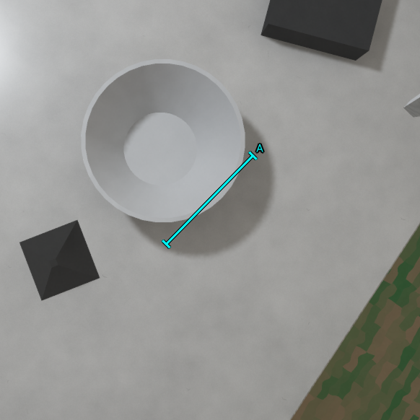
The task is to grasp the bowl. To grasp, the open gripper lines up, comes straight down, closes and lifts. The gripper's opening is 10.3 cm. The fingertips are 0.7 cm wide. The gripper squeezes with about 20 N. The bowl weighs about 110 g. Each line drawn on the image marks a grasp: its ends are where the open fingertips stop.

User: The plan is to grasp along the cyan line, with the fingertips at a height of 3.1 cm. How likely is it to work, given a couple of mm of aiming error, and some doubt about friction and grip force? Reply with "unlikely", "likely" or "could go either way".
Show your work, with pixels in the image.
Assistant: Open fingertips: (166, 244) and (252, 155)
Way in: clear.
The fingers overlap it by 1.6 cm from their tips.
They only catch its edge, so the first finger pushes it aside.
Answer: unlikely
